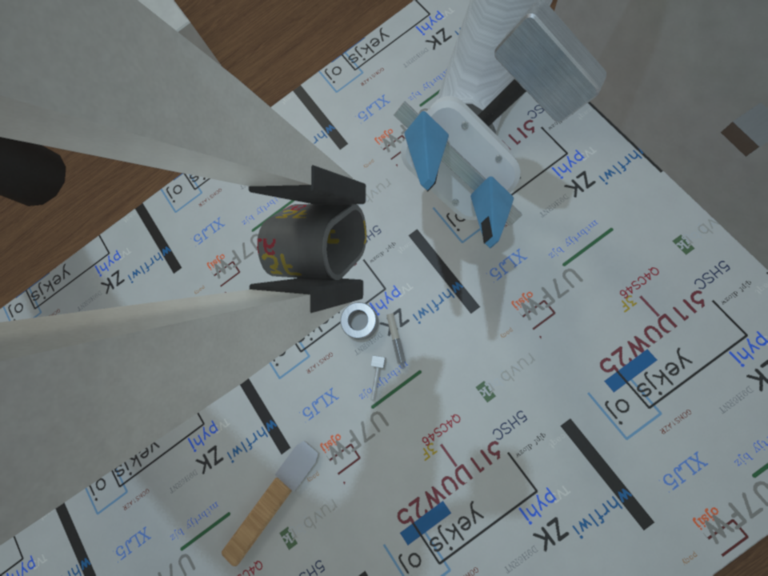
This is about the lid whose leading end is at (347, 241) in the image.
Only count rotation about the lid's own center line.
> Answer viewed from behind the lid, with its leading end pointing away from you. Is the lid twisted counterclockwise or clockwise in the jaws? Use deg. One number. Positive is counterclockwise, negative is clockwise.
-23

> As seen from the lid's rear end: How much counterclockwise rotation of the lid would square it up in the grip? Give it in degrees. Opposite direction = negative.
23

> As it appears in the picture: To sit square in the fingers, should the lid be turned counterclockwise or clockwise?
Clockwise
